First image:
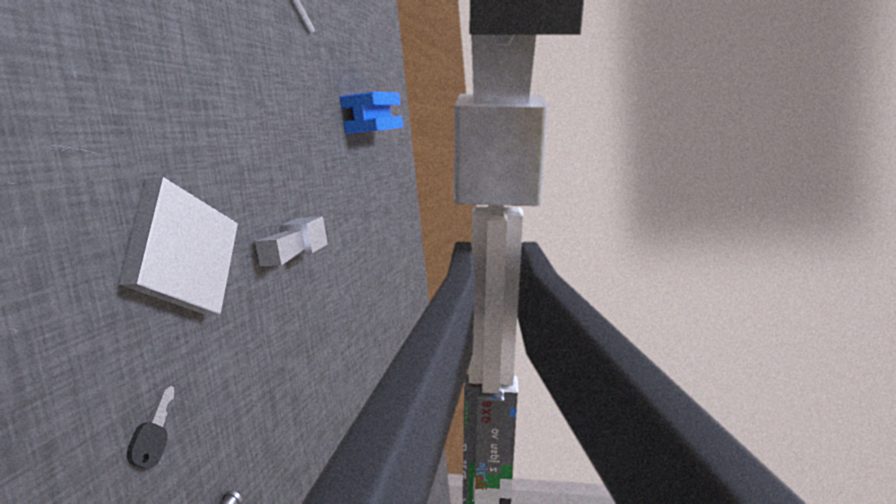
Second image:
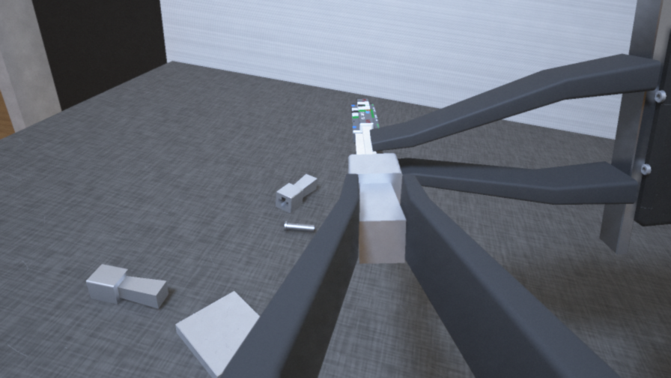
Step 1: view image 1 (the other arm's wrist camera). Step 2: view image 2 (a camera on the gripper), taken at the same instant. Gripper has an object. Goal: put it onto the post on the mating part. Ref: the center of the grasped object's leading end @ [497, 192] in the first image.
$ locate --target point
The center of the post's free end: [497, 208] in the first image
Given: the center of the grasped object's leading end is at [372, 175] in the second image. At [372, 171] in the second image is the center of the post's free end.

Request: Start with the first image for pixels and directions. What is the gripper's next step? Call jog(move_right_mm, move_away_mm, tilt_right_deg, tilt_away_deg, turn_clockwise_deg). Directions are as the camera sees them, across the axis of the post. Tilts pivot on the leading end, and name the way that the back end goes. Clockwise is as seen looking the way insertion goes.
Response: jog(0.2, 0.0, 0, 0, 0)
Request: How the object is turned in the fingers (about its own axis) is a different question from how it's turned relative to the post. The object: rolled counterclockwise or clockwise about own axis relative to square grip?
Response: Counterclockwise
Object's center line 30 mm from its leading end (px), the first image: [502, 66]
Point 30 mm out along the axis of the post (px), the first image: [502, 85]
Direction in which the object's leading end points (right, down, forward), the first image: [0.00, 0.92, 0.39]
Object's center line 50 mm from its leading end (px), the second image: [380, 234]
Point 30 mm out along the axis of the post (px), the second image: [376, 201]
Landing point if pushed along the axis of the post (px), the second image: [371, 172]
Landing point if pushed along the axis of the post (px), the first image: [496, 208]
